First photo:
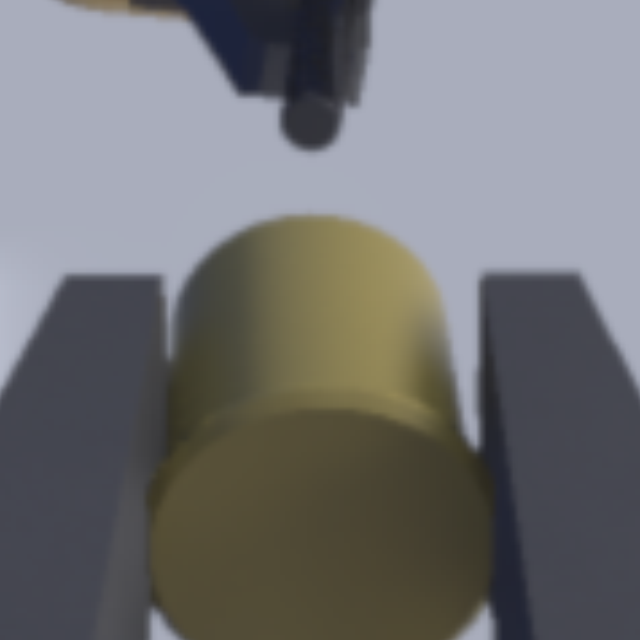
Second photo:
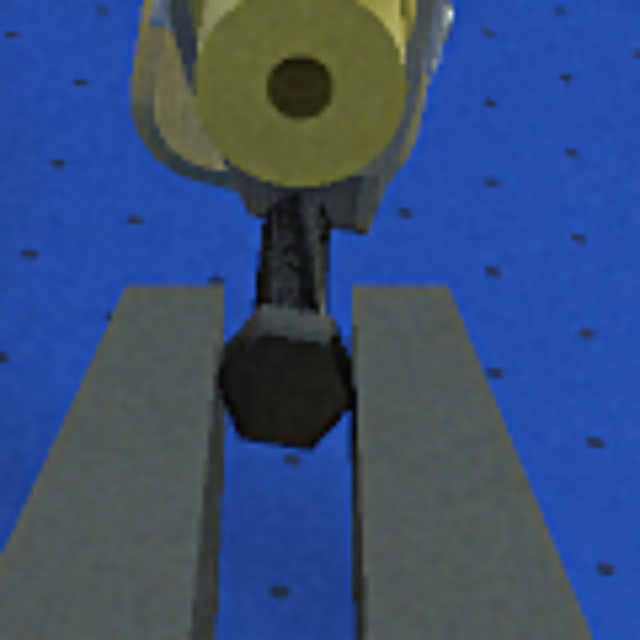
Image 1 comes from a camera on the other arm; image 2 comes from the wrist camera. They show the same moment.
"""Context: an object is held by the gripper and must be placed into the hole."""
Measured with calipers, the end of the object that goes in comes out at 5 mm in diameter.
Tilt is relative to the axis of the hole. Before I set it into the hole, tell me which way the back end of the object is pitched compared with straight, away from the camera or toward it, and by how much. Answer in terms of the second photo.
Toward the camera by 5°

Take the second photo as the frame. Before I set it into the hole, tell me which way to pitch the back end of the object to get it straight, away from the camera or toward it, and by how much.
Away from the camera by 5°

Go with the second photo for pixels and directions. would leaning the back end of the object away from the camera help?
yes

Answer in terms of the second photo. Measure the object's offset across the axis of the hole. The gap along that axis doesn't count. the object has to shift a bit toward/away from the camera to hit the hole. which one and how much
away, 1.2 mm
